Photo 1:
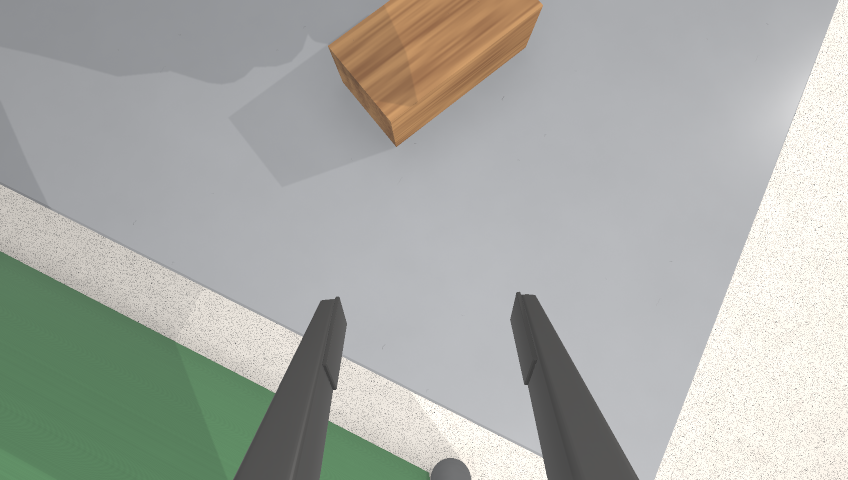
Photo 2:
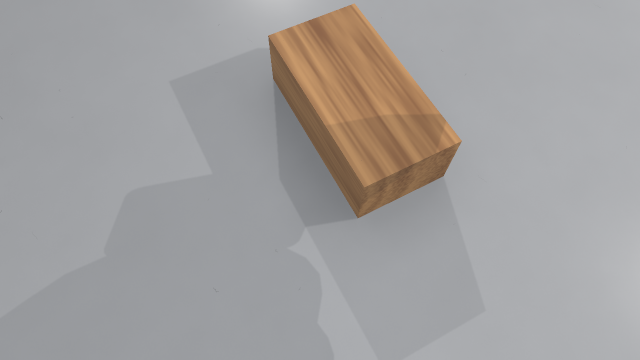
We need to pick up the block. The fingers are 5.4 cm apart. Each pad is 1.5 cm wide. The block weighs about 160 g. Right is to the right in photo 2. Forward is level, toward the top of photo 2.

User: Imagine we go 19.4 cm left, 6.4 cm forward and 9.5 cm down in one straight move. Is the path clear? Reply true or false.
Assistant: false
